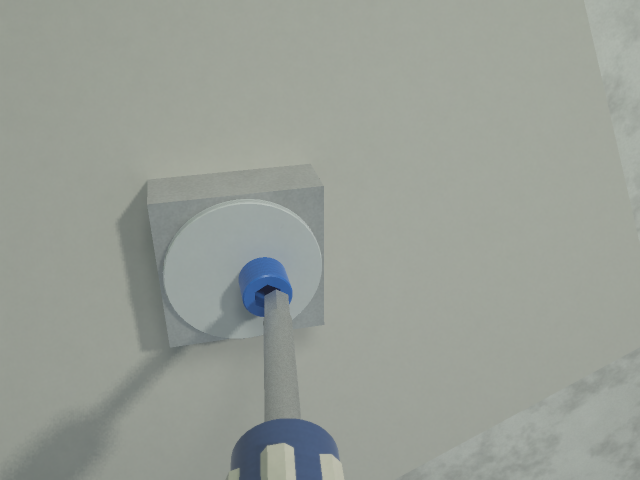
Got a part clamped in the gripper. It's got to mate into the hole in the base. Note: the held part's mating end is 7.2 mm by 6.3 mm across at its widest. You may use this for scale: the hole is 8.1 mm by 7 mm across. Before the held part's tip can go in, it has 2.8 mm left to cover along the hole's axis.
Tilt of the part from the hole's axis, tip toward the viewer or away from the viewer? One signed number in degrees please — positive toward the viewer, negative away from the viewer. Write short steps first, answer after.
If it were straight, the part would be seen about 36° from end-on
It's seen about 31° from end-on
Its back end leans 36 - 31 = 5° toward the viewer, so its tip points away from the viewer
Answer: -5
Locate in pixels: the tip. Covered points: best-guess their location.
(276, 300)
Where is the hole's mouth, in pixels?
(268, 297)
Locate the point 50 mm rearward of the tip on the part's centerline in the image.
(283, 436)
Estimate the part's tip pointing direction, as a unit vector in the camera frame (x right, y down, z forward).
[-0.08, -0.43, 0.90]
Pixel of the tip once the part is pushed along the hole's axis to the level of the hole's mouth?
(274, 294)
